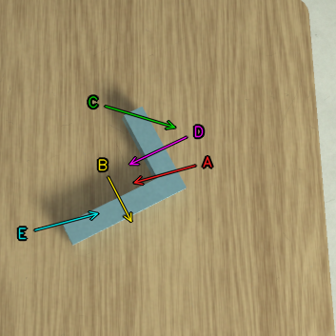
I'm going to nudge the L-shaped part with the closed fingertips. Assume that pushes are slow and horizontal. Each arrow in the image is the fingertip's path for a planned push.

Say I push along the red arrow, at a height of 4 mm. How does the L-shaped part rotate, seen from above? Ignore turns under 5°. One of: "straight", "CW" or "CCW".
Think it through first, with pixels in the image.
The push goes from (195, 165) to (134, 182).
In the image, it goes mostly left.
The center of mass is at (133, 183).
The push's line passes through the center of mass.
Pushing left, through the center of mass, slides it with almost no turn.
Answer: straight
